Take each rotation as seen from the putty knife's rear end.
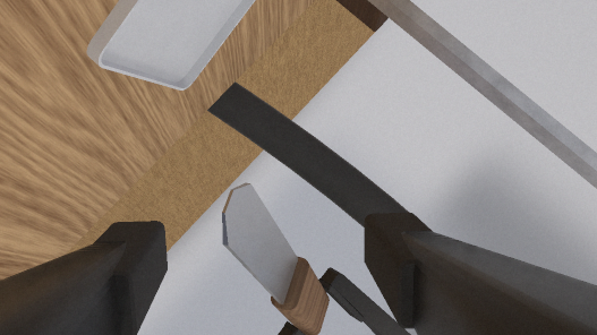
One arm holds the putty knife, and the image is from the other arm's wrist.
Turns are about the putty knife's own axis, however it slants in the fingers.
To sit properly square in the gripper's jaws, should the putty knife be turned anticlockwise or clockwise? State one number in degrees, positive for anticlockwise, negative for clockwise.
+20
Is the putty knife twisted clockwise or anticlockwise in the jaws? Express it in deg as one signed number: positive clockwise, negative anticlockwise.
+20
